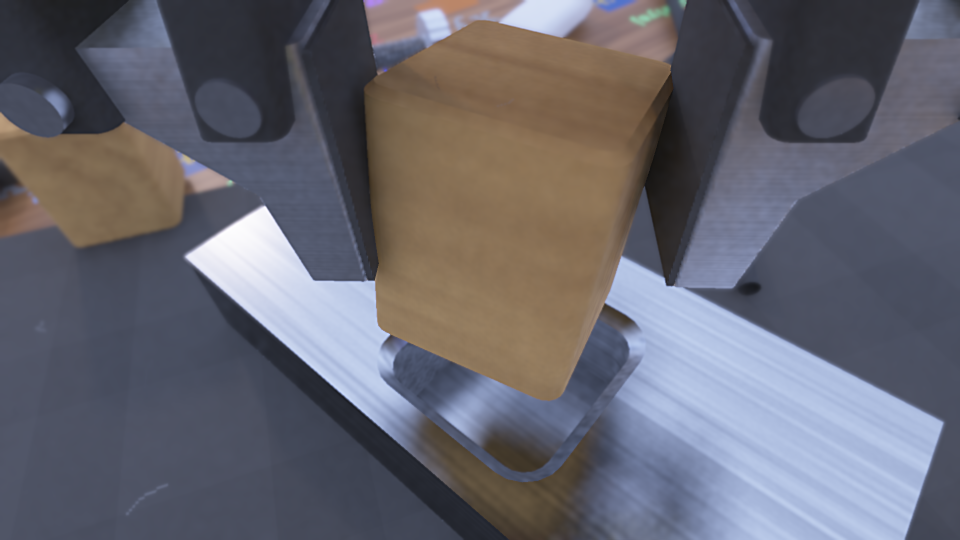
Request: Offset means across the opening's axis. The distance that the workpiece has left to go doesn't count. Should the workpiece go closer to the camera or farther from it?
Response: Farther
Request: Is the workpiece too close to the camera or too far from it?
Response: Too close
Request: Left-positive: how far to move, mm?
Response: -1.5 mm
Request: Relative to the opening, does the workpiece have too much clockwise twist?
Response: No.
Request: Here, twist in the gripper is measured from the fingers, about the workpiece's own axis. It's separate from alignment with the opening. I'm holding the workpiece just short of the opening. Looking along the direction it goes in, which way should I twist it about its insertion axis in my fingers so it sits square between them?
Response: Counterclockwise
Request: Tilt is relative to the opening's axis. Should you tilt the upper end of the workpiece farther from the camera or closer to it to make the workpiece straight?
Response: closer
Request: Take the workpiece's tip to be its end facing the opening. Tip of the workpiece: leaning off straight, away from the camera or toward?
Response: Toward
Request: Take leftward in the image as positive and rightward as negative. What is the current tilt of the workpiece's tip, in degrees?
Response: 6.8°
